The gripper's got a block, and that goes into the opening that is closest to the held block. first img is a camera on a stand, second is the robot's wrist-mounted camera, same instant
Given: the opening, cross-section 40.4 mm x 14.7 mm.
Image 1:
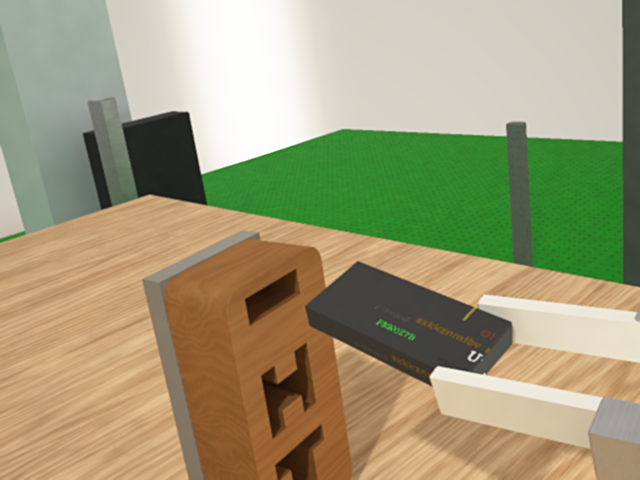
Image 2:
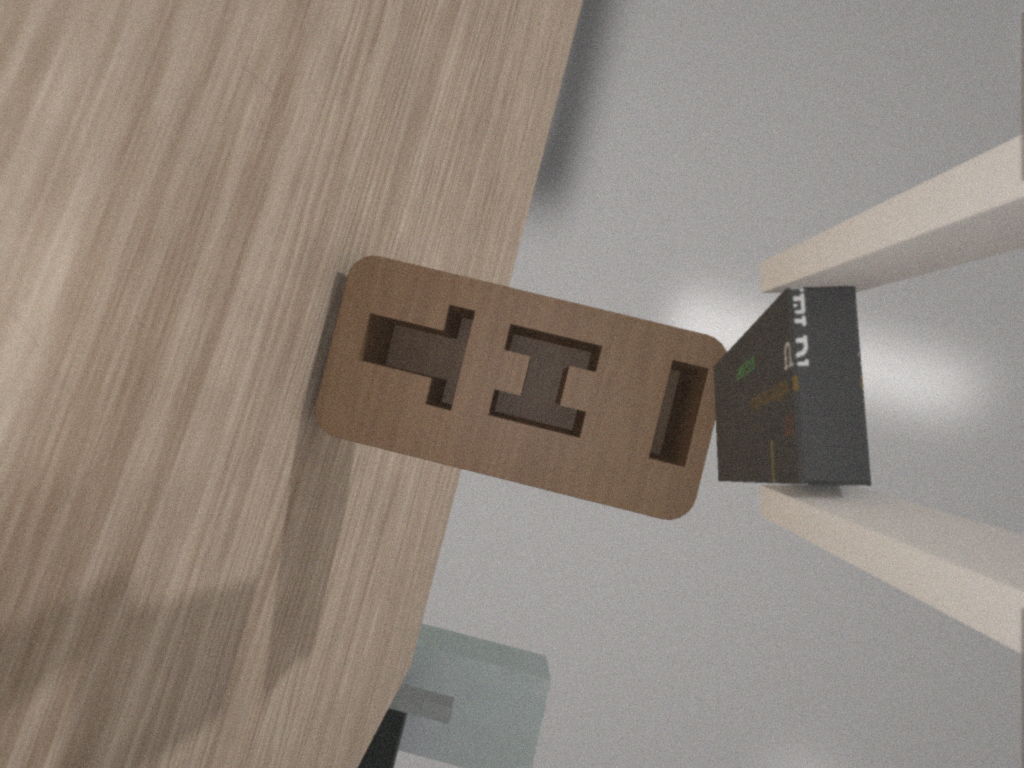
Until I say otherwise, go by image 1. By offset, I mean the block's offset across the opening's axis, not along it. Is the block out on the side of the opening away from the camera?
No
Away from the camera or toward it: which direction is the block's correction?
Away from the camera.
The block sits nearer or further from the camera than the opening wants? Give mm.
Nearer, 5 mm.
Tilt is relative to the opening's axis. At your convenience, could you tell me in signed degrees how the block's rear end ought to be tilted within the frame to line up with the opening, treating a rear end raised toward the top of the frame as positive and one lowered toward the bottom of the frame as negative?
+11.6°
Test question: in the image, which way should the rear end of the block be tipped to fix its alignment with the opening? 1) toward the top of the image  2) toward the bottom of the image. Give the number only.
1
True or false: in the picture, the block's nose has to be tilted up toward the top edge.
False
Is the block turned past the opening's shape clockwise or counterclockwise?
counterclockwise
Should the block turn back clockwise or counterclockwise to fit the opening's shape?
clockwise
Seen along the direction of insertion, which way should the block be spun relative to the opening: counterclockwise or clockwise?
It should be spun clockwise.
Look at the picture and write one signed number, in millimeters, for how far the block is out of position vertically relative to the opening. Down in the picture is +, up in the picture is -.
-7 mm
